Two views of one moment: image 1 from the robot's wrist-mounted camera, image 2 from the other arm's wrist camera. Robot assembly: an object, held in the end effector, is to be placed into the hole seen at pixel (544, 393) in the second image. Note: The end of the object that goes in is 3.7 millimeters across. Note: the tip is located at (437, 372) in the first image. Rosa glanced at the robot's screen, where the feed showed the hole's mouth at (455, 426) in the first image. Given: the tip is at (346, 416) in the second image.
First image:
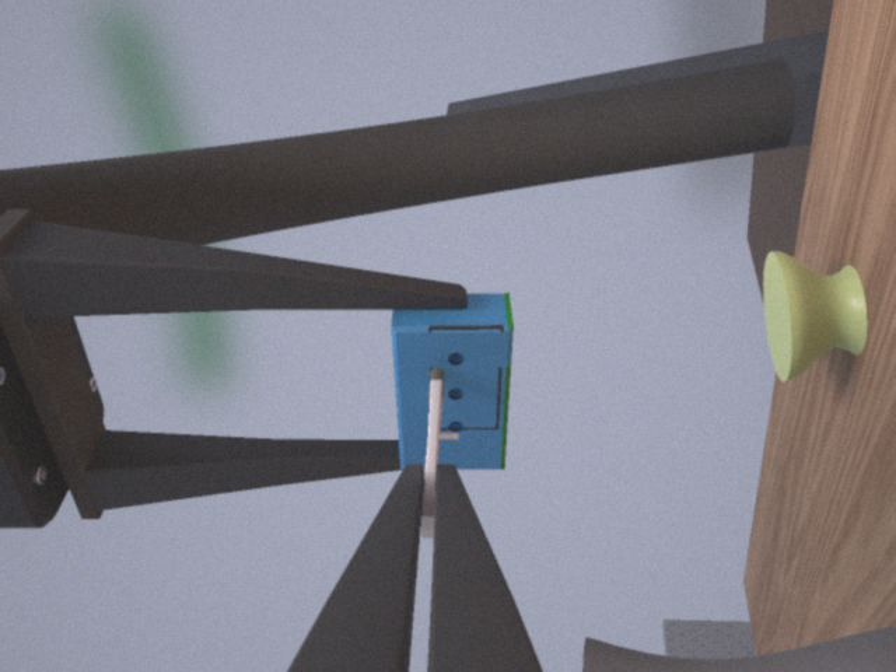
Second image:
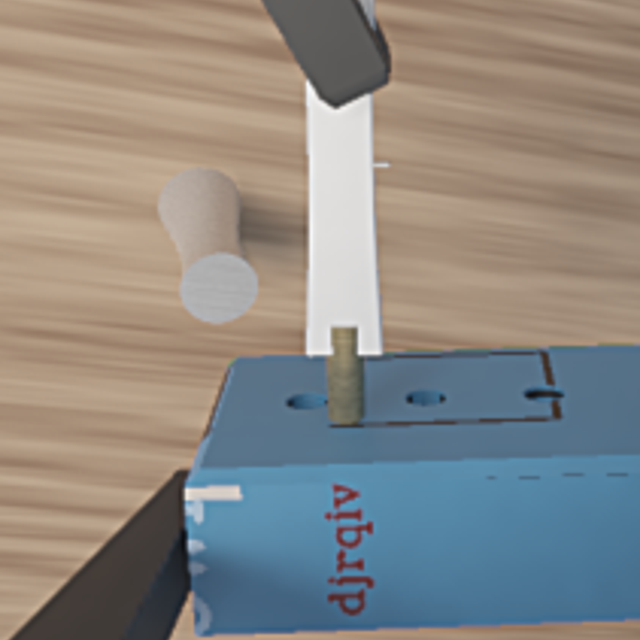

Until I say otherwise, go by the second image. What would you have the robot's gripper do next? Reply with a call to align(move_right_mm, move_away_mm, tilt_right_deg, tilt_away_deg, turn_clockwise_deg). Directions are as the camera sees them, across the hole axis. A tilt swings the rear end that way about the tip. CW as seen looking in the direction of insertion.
align(19.5, 4.7, -1, 2, 0)
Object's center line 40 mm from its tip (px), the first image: (430, 495)
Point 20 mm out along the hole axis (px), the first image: (456, 482)
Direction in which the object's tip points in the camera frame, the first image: [0.04, -0.61, 0.79]
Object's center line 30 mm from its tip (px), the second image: (340, 114)
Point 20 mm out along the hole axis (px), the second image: (542, 200)
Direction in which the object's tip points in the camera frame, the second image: [0.00, 0.96, 0.26]
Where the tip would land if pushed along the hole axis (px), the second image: (346, 418)
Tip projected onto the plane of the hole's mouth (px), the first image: (437, 372)
